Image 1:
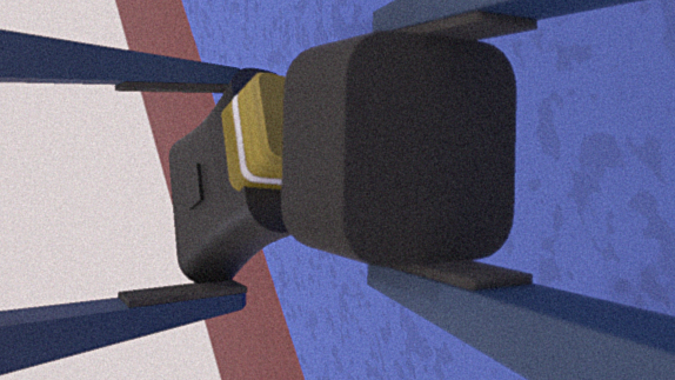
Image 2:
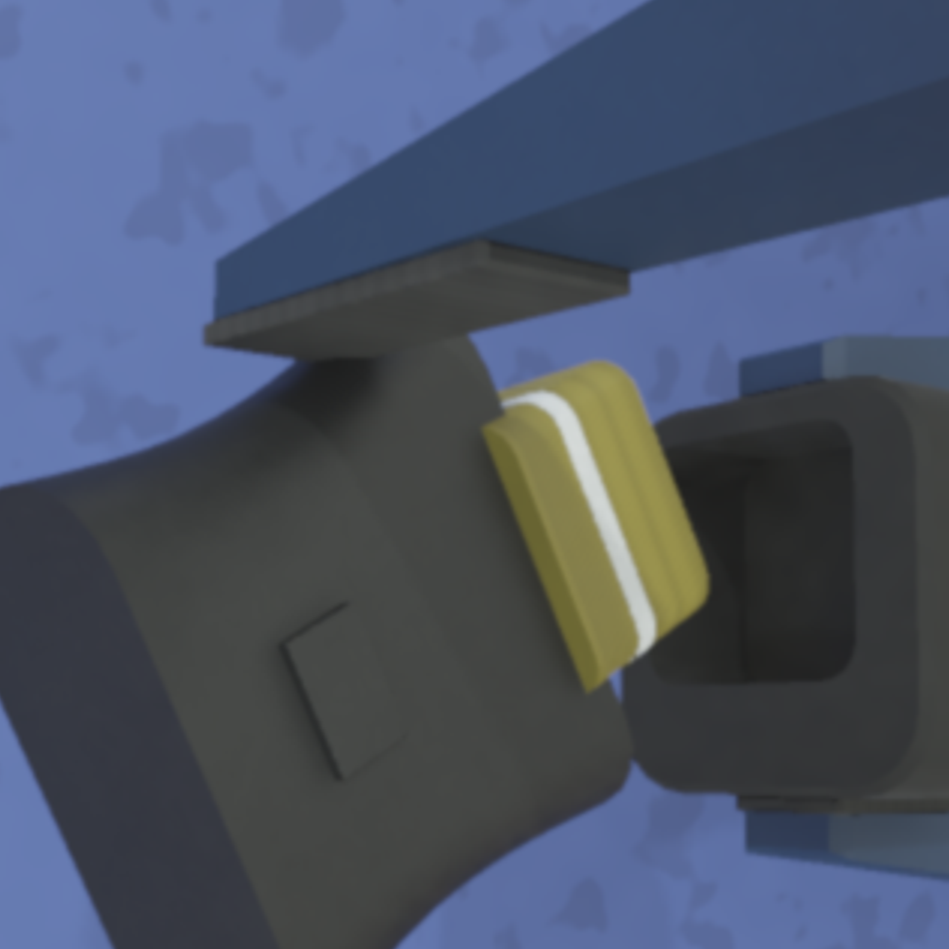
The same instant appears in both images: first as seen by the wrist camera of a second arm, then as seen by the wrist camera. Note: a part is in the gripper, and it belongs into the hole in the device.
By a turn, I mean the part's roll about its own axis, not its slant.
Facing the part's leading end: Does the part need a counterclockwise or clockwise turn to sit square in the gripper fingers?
counterclockwise
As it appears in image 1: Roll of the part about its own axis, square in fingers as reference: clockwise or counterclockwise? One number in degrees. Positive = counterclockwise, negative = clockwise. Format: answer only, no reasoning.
-7.9
